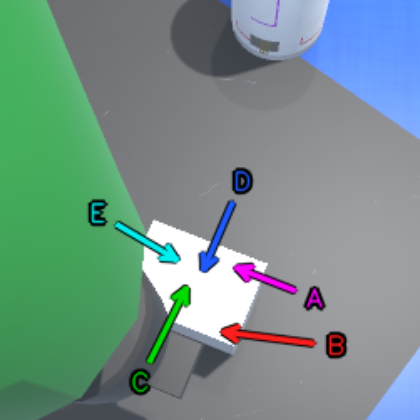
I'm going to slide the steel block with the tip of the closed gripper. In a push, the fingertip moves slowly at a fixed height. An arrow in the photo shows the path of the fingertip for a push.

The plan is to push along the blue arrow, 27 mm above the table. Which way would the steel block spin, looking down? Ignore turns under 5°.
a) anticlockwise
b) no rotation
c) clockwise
b
